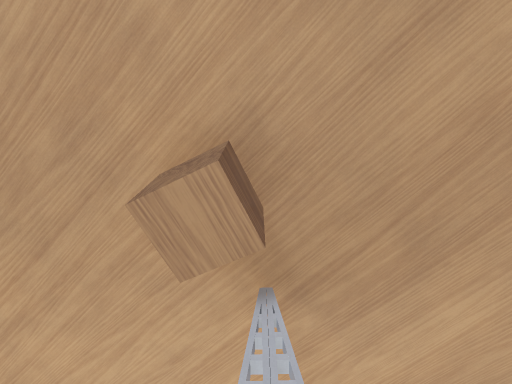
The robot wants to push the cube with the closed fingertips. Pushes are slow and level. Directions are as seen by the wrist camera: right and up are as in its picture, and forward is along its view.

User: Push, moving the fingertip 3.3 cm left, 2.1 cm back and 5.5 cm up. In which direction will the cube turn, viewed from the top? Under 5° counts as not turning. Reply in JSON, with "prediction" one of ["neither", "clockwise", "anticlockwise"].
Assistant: {"prediction": "clockwise"}

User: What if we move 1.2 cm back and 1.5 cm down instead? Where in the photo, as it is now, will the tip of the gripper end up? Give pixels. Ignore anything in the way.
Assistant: (266, 325)

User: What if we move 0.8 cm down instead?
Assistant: (266, 304)

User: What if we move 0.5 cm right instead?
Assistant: (274, 290)

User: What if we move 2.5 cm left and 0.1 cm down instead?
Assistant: (225, 292)
